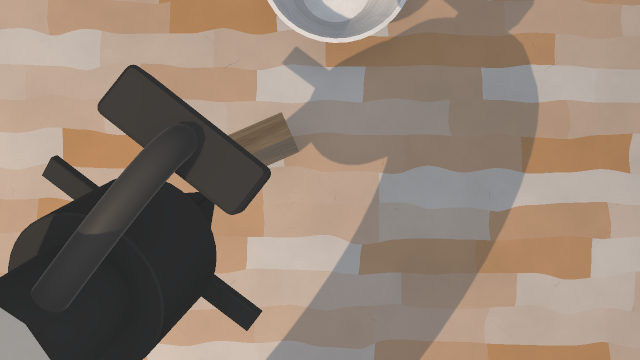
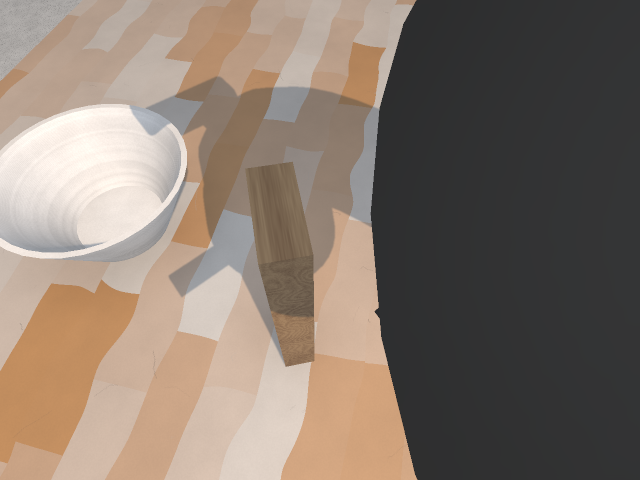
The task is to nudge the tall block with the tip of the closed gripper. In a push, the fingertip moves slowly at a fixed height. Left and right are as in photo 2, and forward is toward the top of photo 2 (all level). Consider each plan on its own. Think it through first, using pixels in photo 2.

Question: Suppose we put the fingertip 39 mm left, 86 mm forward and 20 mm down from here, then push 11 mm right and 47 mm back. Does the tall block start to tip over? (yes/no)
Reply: Center of mass: (288, 288)
Path: (271, 132) to (293, 226)
The push is 114 mm up, and the edge of the base is 20 mm past the center of mass.
Tipping takes table friction over about 0.2, and most tables have more.
Answer: yes

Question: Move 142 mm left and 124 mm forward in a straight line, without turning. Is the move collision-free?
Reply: Path of the gripper's tip: (391, 310) to (29, 32)
Height above the table: 134 mm to 134 mm
Nothing is in the way.
Answer: Yes.
